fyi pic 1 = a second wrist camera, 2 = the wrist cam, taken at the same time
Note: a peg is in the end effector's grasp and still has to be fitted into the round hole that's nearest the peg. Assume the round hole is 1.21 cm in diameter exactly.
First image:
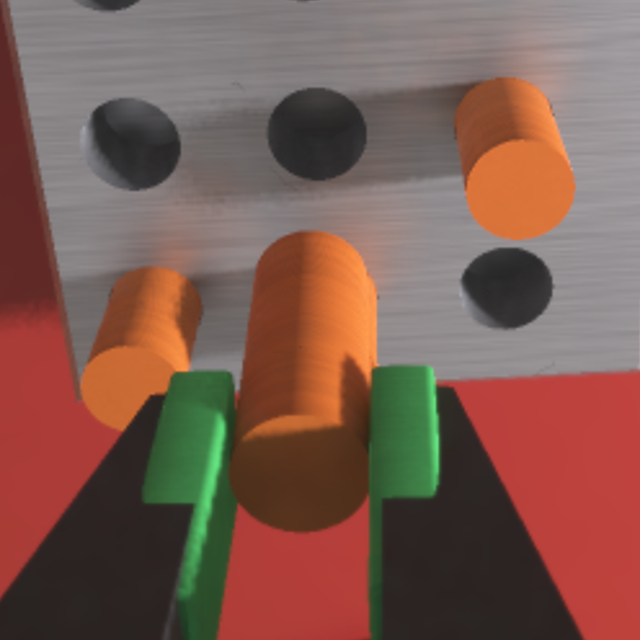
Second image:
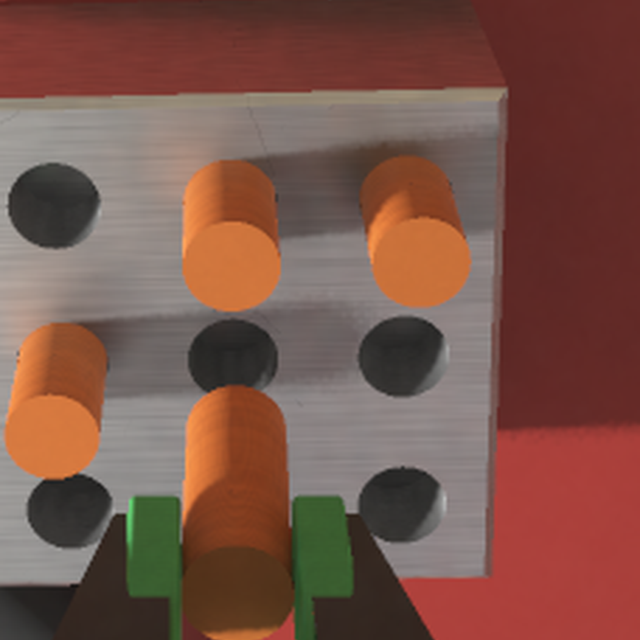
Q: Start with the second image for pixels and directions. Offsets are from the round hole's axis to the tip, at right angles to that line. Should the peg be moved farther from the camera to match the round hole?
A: Yes
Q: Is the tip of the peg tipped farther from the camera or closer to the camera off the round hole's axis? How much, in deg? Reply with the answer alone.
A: 0°
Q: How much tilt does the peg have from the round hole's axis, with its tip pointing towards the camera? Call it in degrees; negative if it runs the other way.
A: 0
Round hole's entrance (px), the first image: (317,134)
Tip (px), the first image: (310,281)
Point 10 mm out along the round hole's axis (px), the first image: (314,167)
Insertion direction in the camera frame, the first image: [-0.02, -0.46, 0.89]
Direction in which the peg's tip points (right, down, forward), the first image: [-0.03, -0.46, 0.89]
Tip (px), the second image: (236,430)
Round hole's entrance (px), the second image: (233,360)
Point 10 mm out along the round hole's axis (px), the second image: (234,396)
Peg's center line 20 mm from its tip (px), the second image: (236,521)
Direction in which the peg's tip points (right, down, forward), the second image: [0.02, -0.34, 0.94]
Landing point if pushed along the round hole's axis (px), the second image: (233,324)
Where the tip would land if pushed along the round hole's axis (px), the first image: (319,174)
